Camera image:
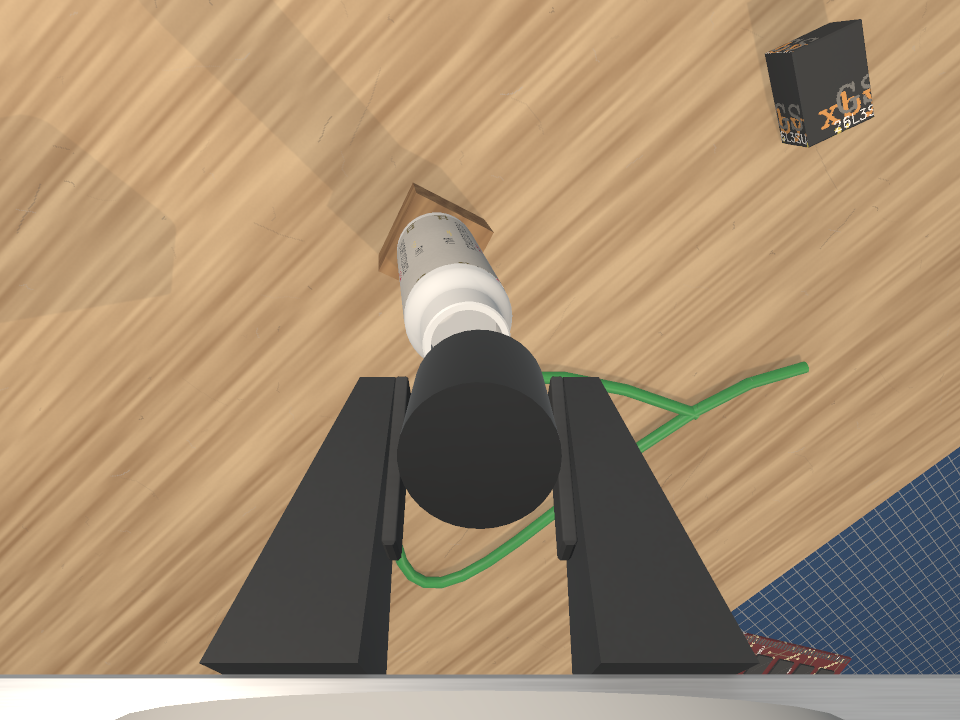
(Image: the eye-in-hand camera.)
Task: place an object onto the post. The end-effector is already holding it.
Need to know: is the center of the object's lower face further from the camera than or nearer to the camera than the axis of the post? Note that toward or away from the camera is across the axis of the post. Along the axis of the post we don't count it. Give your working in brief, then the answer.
Leading end at [479, 391], post at [467, 344]
Gap along the axis ≈ 22.1 mm
Pushed straight on, it lands at [463, 342]
Its miss has a component of 3.1 px nearer to the camera
Scale that way ≈ 4.52 px/mm
Offset = 3.1 / 4.52 = 0.7 mm
So: Nearer
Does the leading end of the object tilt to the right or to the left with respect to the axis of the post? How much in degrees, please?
Right, 7°
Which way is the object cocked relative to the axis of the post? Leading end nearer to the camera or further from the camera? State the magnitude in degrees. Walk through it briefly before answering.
If it were straight, the object would be seen about 28° from end-on
It's seen about 22° from end-on
Its back end leans 28 - 22 = 6° nearer to the camera, so its leading end points further from the camera
So: Further, 6°
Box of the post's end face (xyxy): [422, 302, 510, 384]
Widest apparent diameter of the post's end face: 89 px
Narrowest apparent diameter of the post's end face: 81 px
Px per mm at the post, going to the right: 4.9
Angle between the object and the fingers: 36°
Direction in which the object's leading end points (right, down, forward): [0.00, -0.34, 0.94]
